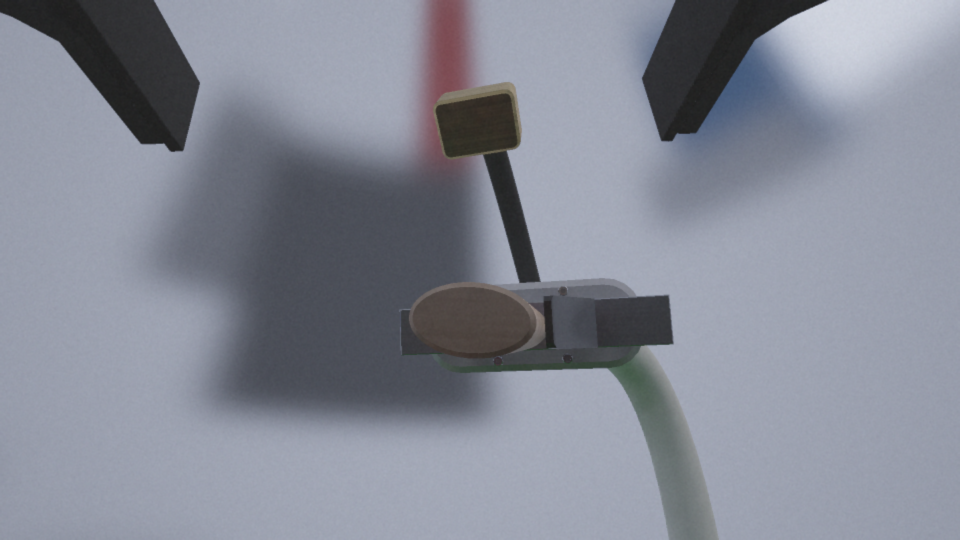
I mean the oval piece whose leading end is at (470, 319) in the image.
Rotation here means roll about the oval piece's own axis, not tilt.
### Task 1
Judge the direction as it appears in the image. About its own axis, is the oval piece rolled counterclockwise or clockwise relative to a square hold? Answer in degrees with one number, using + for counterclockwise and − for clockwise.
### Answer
-6
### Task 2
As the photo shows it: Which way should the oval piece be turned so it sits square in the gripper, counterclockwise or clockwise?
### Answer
counterclockwise
